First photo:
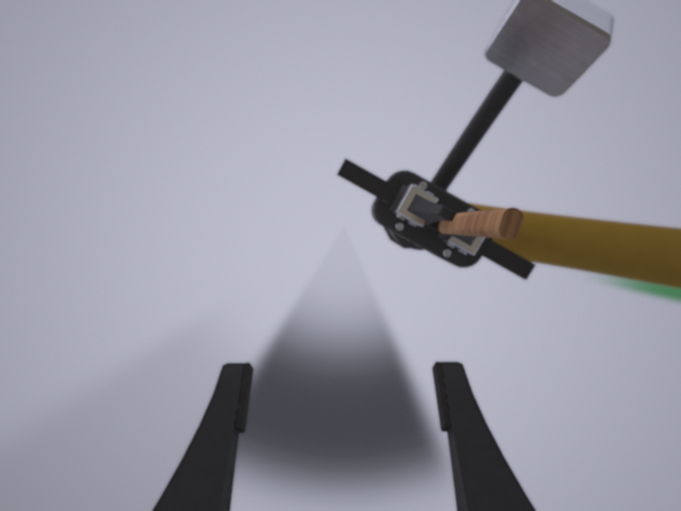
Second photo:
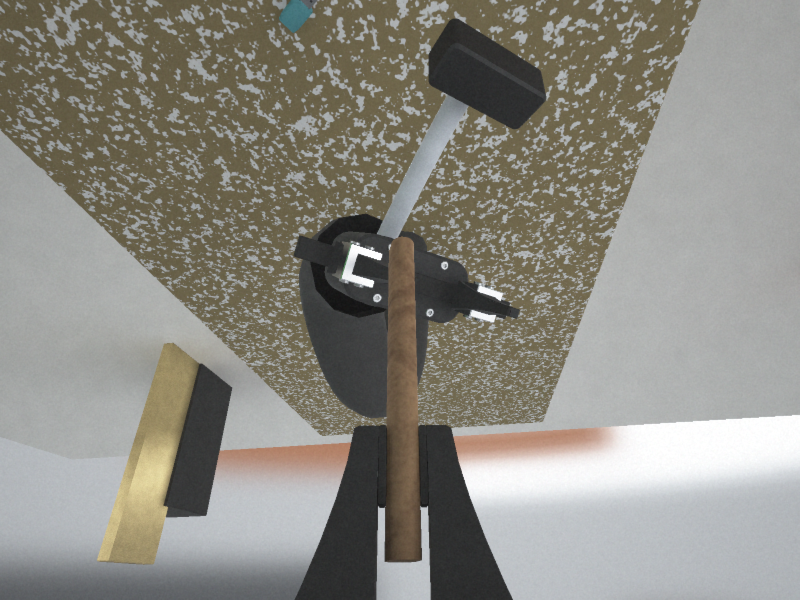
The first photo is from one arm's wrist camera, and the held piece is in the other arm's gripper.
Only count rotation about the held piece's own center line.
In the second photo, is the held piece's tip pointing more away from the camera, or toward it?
away
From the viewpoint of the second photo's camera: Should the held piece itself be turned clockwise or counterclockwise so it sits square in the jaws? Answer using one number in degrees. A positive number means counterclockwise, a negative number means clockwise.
14
